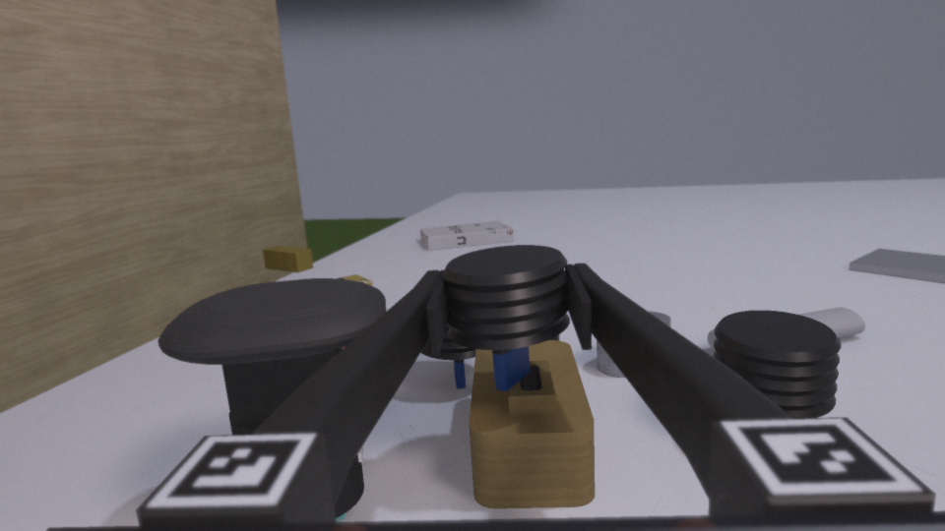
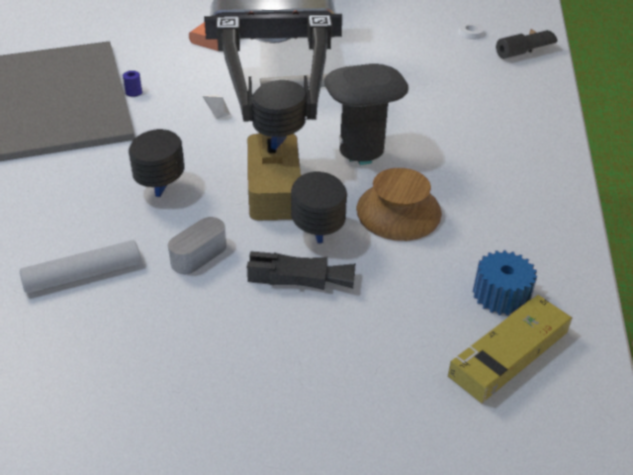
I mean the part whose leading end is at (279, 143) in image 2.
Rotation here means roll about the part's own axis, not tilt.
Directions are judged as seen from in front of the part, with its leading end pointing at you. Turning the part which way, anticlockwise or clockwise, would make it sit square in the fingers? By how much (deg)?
clockwise, 30°
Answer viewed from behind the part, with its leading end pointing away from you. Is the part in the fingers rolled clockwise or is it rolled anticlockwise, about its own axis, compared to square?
clockwise
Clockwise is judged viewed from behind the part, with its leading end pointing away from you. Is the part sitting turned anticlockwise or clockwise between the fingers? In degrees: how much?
clockwise, 30°
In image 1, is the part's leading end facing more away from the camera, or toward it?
away
